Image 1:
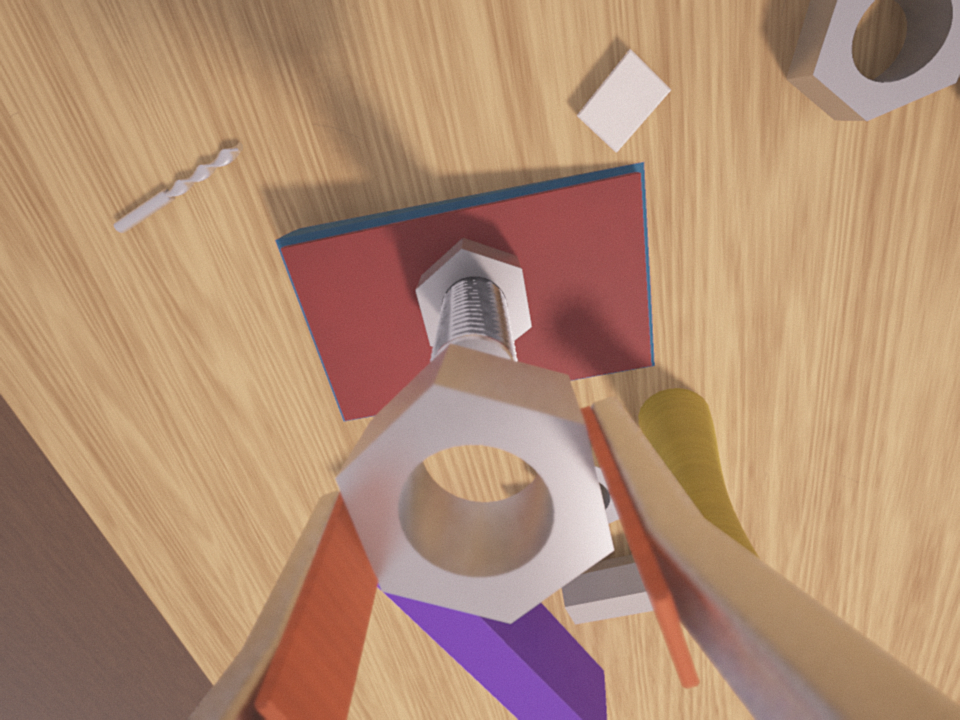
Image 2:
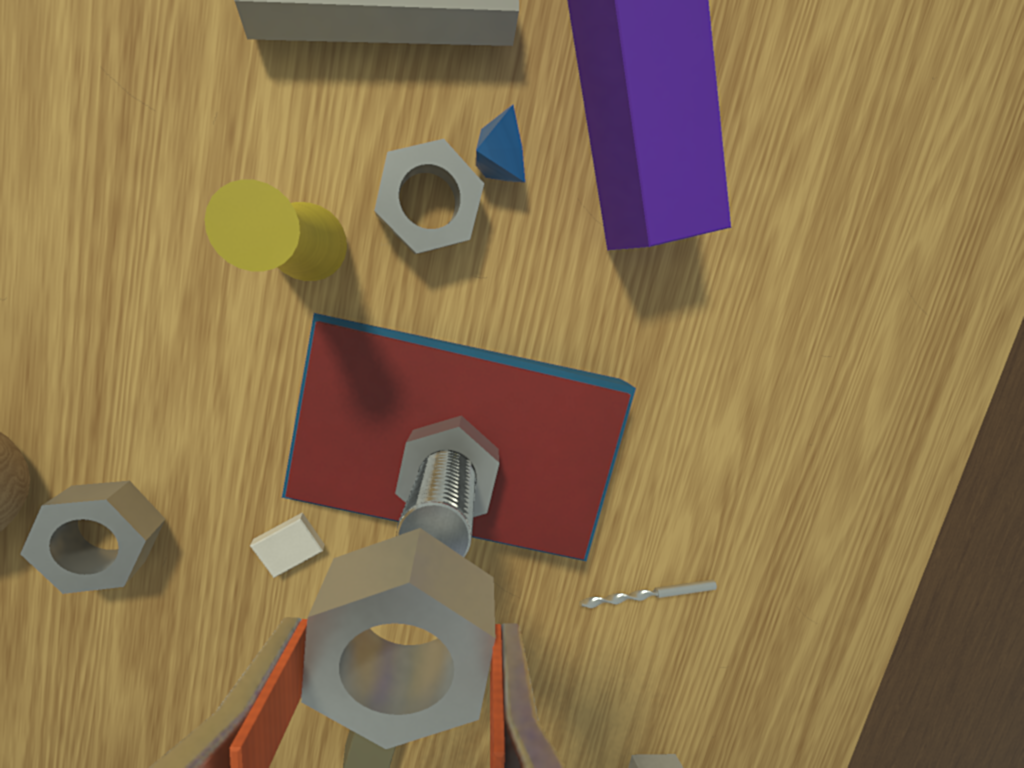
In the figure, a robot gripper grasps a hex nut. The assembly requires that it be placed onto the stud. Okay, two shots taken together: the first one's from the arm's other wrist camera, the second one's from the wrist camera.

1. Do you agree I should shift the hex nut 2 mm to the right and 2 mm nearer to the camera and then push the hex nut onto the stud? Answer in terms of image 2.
Not yet. Swing the hex nut's back end 2° to the left and 7° nearer to the camera, pivoting on its leading end. Then make that move, and slide it straight on.
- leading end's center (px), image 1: (482, 448)
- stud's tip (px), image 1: (473, 377)
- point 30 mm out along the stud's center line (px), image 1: (473, 443)
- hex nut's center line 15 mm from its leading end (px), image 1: (477, 494)
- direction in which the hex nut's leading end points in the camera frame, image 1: [0.05, -0.32, 0.95]
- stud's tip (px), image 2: (433, 538)
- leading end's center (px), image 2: (409, 605)
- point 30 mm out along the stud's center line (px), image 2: (421, 591)
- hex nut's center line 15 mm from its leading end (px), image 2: (400, 651)
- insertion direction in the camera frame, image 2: [-0.03, -0.19, 0.98]
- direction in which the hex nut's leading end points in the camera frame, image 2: [-0.04, -0.31, 0.95]
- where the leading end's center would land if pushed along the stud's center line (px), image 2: (425, 541)
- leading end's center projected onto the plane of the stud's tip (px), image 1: (480, 370)
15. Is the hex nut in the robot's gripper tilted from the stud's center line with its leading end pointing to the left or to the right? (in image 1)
right
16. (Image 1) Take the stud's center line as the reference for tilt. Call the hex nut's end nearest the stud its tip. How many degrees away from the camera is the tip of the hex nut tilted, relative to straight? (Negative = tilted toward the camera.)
6°
